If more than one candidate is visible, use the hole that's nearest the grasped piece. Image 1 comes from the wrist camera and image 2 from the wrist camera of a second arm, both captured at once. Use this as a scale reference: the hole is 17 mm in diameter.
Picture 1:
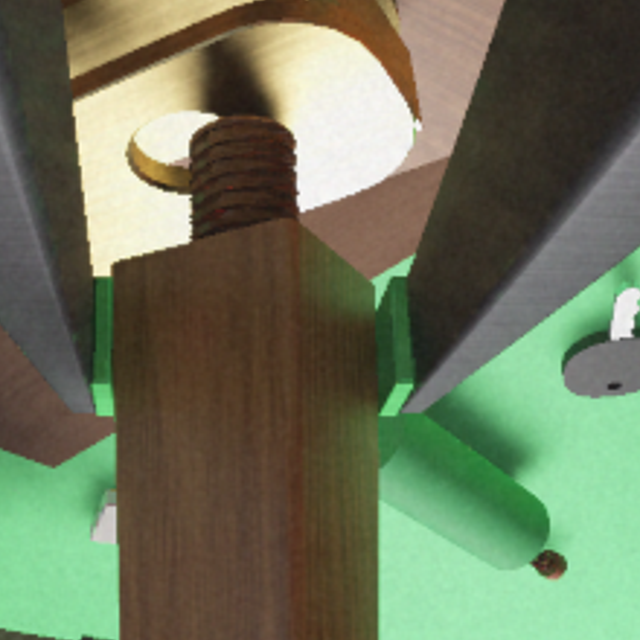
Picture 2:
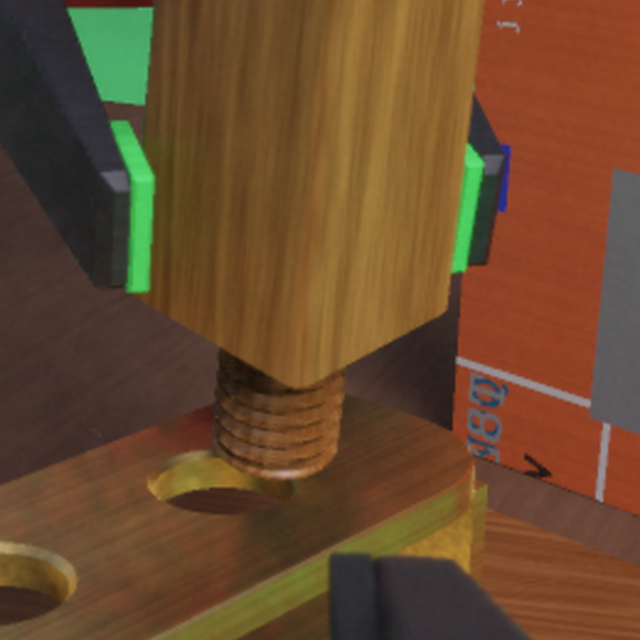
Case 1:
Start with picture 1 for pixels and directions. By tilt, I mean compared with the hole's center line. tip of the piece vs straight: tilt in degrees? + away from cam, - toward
-12°

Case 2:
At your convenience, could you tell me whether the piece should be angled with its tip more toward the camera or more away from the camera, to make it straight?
Away

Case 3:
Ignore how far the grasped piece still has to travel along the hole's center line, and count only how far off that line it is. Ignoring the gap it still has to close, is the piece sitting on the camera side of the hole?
Yes

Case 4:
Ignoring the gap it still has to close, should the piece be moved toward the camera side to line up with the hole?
No
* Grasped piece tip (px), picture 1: [242, 140]
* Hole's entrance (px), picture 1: [188, 154]
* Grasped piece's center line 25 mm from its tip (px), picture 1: [247, 301]
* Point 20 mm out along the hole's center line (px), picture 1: [189, 264]
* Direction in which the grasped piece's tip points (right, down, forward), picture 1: [0.01, -0.94, 0.34]
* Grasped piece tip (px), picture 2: [273, 445]
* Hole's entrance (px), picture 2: [224, 480]
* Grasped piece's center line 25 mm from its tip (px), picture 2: [291, 271]
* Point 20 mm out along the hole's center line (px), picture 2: [225, 325]
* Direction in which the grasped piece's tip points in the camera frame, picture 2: [-0.09, 0.83, 0.55]
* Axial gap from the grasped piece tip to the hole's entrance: 1.6 mm
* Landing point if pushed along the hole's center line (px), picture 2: [273, 457]
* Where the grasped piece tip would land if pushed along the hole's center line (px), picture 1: [242, 131]
